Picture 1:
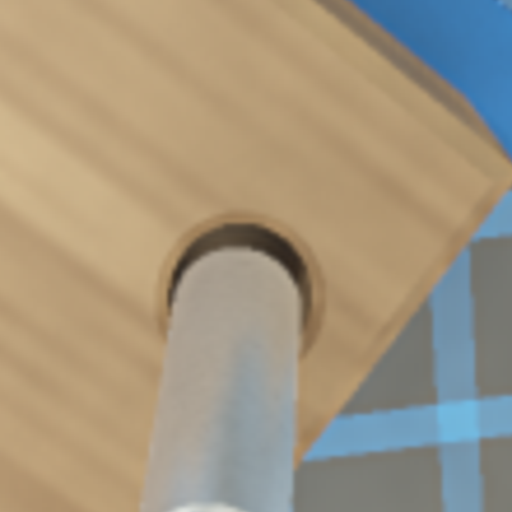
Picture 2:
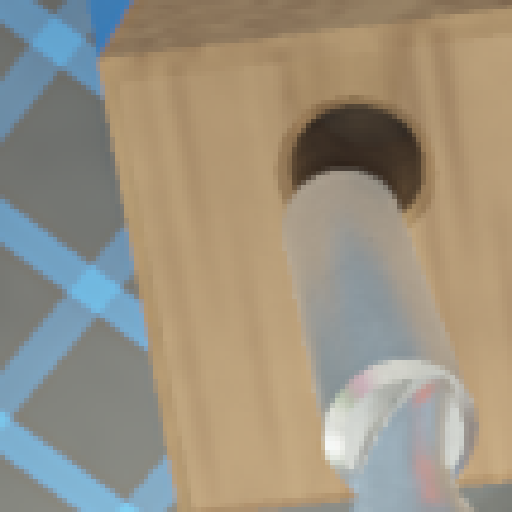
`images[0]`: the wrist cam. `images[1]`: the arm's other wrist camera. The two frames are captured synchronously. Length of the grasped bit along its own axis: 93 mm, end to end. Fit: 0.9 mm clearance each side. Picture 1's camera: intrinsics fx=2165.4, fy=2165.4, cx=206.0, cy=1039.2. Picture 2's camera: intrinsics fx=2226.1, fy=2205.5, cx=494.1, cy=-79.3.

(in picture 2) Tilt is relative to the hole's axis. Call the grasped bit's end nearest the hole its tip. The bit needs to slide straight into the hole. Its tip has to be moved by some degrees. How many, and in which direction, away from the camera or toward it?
4 degrees, toward the camera.

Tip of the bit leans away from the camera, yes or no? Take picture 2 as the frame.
Yes

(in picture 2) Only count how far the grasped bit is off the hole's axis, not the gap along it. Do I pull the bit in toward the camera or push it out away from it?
Pull it in toward the camera, 1.6 mm.

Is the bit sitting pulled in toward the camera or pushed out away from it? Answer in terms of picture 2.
Pushed out away from the camera, 1.6 mm.

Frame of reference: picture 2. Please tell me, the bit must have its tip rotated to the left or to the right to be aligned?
To the right.

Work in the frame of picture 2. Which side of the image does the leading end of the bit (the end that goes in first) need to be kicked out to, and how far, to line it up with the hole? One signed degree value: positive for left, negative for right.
-8°
